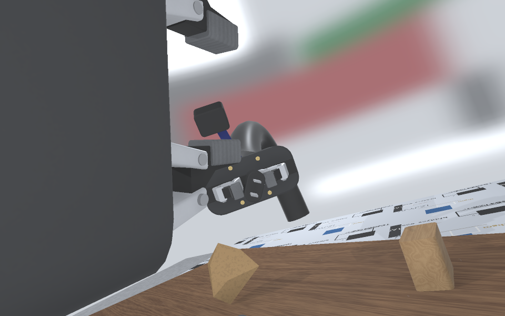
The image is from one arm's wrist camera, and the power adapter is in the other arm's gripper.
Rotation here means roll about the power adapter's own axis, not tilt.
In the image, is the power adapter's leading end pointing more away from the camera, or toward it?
toward
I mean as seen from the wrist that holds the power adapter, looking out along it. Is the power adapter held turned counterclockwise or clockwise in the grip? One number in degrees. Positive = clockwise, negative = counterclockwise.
-31.9
